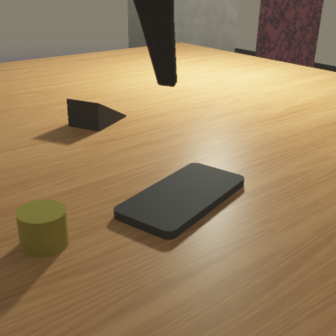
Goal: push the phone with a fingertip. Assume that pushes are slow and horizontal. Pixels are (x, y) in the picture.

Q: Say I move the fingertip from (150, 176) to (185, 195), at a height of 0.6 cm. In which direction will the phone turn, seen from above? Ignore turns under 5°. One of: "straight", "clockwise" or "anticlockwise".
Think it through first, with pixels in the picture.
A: In the picture, it goes mostly right.
The center of mass is at (183, 195).
The push's line passes through the center of mass.
Pushing right, through the center of mass, slides it with almost no turn.
Answer: straight
